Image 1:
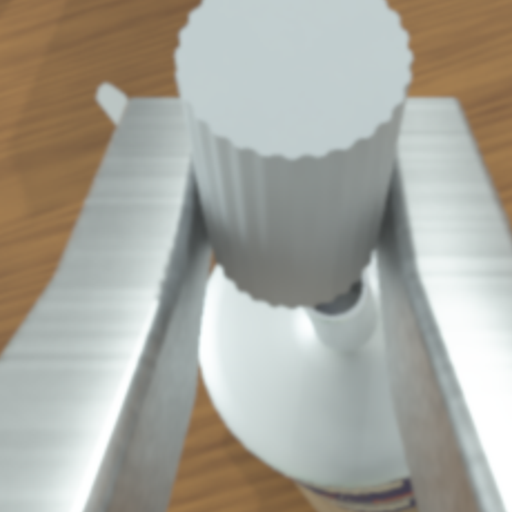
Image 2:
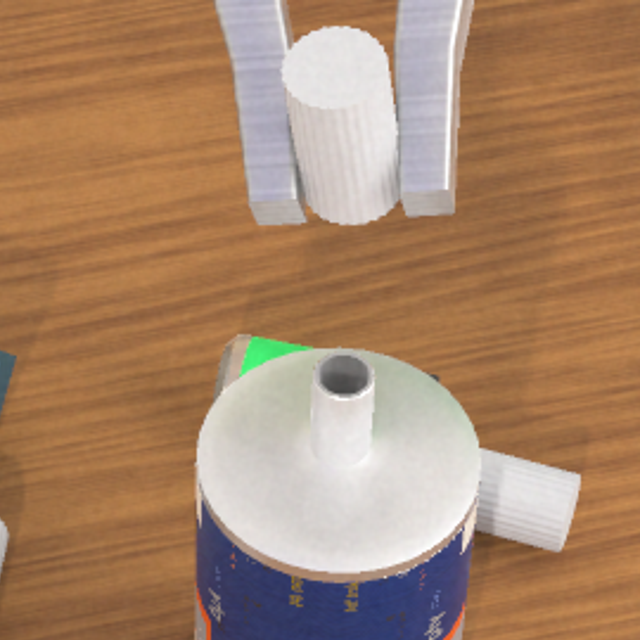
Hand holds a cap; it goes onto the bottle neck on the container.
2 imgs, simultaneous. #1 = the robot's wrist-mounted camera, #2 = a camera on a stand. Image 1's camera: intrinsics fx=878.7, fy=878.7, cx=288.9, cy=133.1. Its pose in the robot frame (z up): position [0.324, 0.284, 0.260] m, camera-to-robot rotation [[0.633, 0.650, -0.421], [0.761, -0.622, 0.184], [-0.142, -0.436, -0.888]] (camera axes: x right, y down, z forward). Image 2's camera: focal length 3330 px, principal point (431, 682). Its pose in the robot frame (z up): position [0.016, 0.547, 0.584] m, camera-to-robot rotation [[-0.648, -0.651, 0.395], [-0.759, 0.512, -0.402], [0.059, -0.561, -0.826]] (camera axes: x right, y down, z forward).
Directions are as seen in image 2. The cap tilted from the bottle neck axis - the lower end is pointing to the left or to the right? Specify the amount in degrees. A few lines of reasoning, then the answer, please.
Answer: Lower end at (353, 184)
20 mm back along its center line: (341, 106)
If it were straight, that would be at (358, 98)
The difference has a component of 17.0 px to the left
At about 6.28 px/mm, that's 17.0 / 6.28 = 2.7 mm
Its back end leans asin(2.7 / 20) = 8° that way, so its lower end points to the right
Final answer: Right, 8°

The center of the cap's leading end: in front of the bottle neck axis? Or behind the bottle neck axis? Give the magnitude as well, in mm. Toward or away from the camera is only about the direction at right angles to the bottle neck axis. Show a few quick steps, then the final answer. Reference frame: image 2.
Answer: Image 2: lower end at (353, 184), bottle neck at (344, 374)
Image 1: lower end at (293, 228), bottle neck at (332, 285)
Let g be the gap along the axis, d the offset away from image 2's camera, and s the offset to the right in image 2
s ≈ -0.3 mm
In image 2 it looks 31.2 mm out along the axis: 0.64 g + 0.77 d = 31.2
In image 1 it looks 6.6 mm out along the axis: 0.29 g - 0.9 d + 0.33 s = 6.6
Solving: g = 41.6 mm, d = 6.0 mm
Final answer: Behind, 6.0 mm

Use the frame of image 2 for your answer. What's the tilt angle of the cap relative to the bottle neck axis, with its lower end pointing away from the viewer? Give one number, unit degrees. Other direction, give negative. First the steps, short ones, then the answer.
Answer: Lower end at (353, 184)
20 mm back along its center line: (341, 106)
If it were straight, that would be at (358, 98)
The difference has a component of 7.8 px toward the viewer
At about 4.58 px/mm, that's 7.8 / 4.58 = 1.7 mm
Its back end leans asin(1.7 / 20) = 5° that way, so its lower end points away from the viewer
Final answer: 5

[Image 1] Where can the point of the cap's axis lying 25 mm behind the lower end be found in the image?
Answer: (293, 90)

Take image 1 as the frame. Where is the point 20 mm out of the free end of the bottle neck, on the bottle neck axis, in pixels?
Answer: (317, 240)

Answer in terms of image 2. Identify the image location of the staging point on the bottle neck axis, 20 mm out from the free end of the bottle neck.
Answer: (348, 299)

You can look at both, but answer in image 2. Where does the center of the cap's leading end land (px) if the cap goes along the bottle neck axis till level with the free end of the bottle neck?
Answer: (344, 347)

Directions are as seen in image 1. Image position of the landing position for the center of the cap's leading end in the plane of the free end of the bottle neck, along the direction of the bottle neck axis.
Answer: (333, 328)
